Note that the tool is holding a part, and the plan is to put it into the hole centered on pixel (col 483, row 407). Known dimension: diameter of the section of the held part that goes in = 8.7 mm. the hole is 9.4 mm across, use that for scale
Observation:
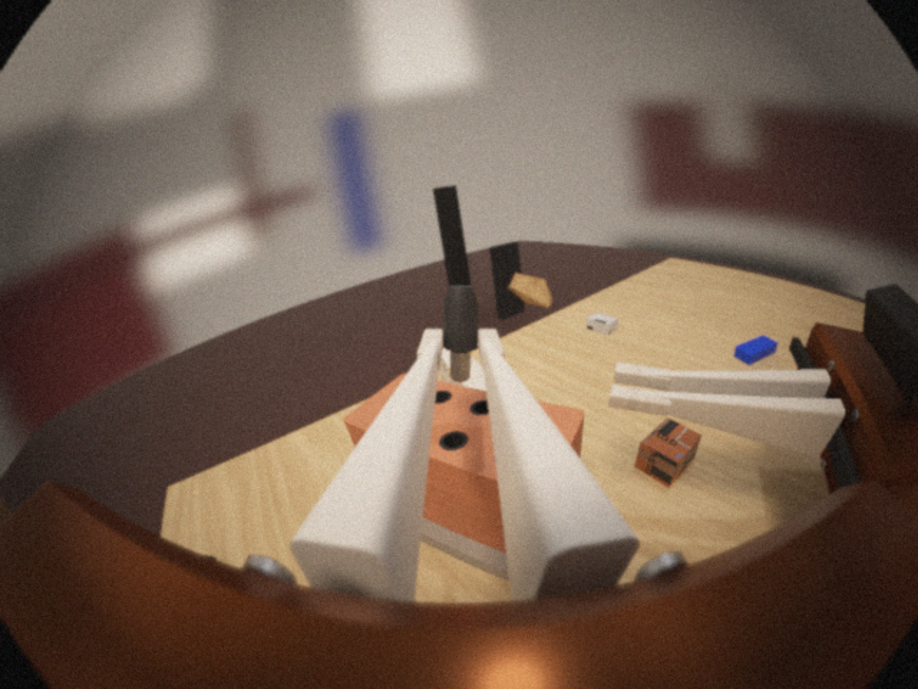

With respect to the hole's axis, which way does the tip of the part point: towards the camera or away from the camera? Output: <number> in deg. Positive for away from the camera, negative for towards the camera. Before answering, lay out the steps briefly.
If it were straight, the part would be seen about 60° from end-on
It's seen about 69° from end-on
Its top leans 69 - 60 = 9° away from the camera, so its tip points towards the camera
So: -9

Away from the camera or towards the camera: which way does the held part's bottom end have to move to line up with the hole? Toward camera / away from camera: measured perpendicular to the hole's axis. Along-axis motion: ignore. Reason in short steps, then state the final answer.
Tip at (460, 379), hole at (483, 407)
Gap along the axis ≈ 24.4 mm
Pushed straight in, it lands at (468, 425)
Its miss has a component of 15.3 px towards the camera
Scale that way ≈ 1.27 px/mm
Offset = 15.3 / 1.27 = 12.0 mm
So: Away

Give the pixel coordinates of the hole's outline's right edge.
(492, 405)

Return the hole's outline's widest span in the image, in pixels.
19 px

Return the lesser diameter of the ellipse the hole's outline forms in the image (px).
11 px

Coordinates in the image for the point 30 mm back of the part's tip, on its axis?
(461, 307)

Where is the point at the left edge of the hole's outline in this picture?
(473, 408)

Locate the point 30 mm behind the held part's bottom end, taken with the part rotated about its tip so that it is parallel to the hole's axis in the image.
(448, 311)
